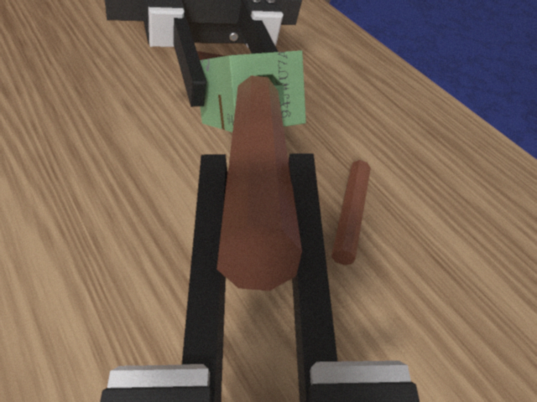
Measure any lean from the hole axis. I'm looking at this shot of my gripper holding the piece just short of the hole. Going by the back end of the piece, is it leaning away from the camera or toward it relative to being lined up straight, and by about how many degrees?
Toward the camera, 23°
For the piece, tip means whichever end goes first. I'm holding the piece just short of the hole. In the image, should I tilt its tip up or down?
Down
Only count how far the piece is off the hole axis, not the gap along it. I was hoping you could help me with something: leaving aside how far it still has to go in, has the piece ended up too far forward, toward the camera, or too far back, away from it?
forward
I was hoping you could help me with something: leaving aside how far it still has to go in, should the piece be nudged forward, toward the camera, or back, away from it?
back
